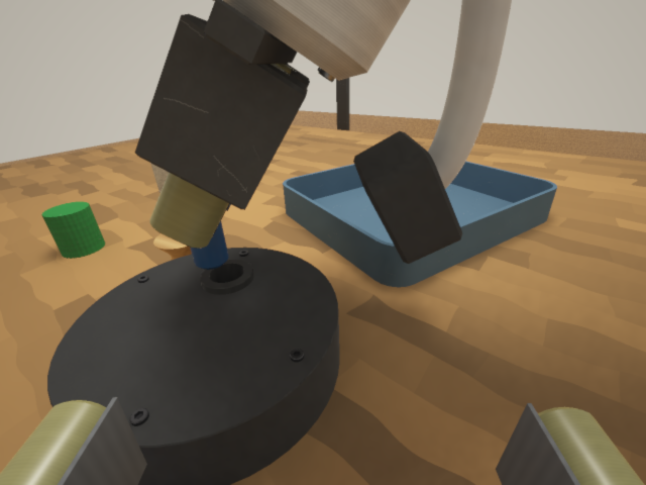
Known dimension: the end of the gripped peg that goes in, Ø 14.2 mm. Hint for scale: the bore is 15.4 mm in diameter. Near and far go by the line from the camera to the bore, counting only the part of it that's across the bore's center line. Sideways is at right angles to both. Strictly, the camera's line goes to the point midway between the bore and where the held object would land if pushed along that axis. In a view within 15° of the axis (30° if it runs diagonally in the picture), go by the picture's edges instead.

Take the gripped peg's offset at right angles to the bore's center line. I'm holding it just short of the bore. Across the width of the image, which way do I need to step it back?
To the right.
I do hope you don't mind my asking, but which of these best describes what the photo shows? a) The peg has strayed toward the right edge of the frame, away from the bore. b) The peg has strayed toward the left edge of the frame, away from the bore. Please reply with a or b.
b
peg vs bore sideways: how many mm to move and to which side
4.8 mm, right
